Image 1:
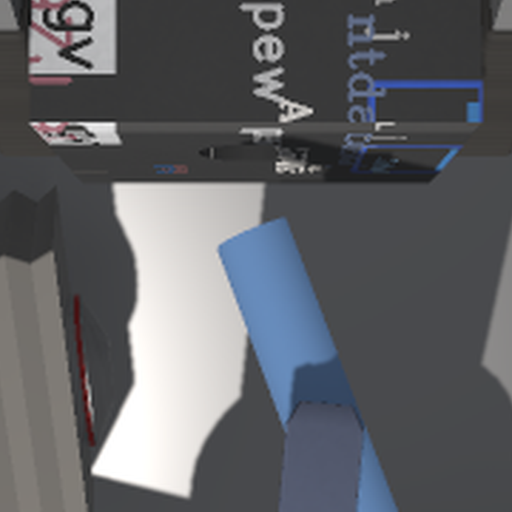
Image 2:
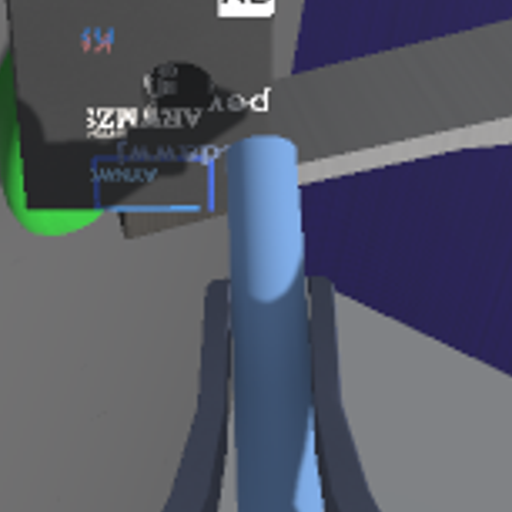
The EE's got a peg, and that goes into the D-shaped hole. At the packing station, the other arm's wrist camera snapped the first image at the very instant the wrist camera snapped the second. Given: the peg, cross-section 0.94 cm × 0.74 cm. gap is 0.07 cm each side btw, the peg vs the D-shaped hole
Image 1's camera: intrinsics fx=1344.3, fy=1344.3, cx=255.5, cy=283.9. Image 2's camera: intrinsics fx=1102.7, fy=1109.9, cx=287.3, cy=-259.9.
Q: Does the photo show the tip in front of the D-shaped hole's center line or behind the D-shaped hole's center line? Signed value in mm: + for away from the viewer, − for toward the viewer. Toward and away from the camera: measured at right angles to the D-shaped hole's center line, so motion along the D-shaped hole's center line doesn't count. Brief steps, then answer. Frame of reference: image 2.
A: Image 2: tip at [261, 152], D-shaped hole at [178, 91]
Image 1: tip at [260, 232], D-shaped hole at [248, 153]
Let g be the gap along the axis, d the offset away from image 2's camera, and s the offset to the right in image 2
s ≈ 11.7 mm
In image 2 it looks 6.9 mm out along the axis: 0.67 g + 0.74 d - 0.04 s = 6.9
In image 1 it looks 7.9 mm out along the axis: 0.99 g - 0.17 s = 7.9
Solving: g = 10.0 mm, d = 0.9 mm
=> 0.9

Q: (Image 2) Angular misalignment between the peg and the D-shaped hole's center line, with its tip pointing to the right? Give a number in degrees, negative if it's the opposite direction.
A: -4

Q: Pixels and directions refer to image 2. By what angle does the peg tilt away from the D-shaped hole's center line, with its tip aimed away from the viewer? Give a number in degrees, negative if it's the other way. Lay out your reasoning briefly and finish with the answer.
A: If it were straight, the peg would be seen about 45° from end-on
It's seen about 65° from end-on
Its back end leans 65 - 45 = 20° away from the viewer, so its tip points toward the viewer
=> -20

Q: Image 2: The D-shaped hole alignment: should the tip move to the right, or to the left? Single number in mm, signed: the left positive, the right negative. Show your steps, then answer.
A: Tip at [261, 152], D-shaped hole at [178, 91]
Gap along the axis ≈ 10.0 mm
Pushed straight in, it lands at [260, 99]
Its miss has a component of 82.3 px to the right
Scale that way ≈ 7.04 px/mm
Offset = 82.3 / 7.04 = 11.7 mm
=> 11.7

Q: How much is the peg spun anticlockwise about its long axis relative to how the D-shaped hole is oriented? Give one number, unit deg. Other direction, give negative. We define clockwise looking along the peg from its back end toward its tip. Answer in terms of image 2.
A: 2
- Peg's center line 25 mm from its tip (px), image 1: [350, 470]
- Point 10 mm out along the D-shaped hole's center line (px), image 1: [248, 244]
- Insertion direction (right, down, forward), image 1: [0.00, -1.00, 0.07]
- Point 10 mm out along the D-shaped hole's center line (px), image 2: [173, 144]
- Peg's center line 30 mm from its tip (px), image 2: [274, 405]
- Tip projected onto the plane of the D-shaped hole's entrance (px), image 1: [260, 133]

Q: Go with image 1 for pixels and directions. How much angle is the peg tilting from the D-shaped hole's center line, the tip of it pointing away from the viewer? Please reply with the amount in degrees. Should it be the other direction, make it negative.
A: 3

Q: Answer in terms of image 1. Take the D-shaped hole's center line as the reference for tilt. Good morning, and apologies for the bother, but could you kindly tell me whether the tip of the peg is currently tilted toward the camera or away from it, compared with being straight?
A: Away
